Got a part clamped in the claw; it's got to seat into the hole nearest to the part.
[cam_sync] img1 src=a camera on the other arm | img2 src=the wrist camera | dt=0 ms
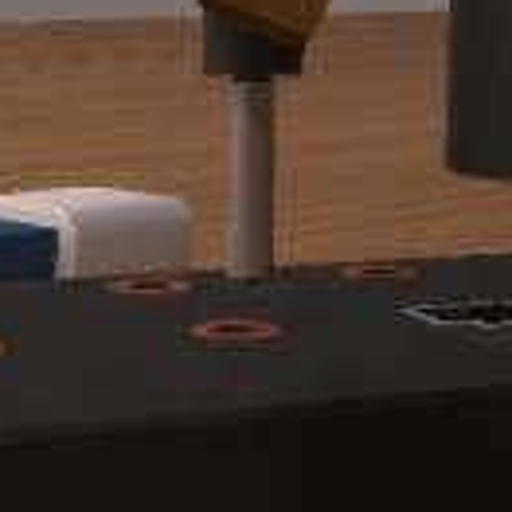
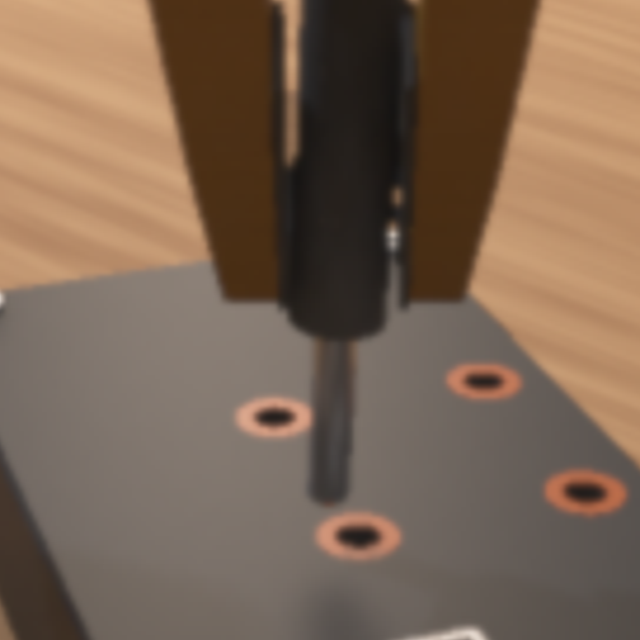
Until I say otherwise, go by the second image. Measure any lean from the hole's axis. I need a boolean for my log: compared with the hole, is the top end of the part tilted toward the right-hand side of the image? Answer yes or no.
yes
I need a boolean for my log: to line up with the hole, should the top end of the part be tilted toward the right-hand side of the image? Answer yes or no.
no
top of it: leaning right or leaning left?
right
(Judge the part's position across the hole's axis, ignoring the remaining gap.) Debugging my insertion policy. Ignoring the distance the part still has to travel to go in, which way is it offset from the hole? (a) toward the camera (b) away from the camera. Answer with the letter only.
a
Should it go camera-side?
No.
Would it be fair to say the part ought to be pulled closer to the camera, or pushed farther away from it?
pushed
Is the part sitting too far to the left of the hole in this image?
Yes
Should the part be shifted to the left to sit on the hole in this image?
No
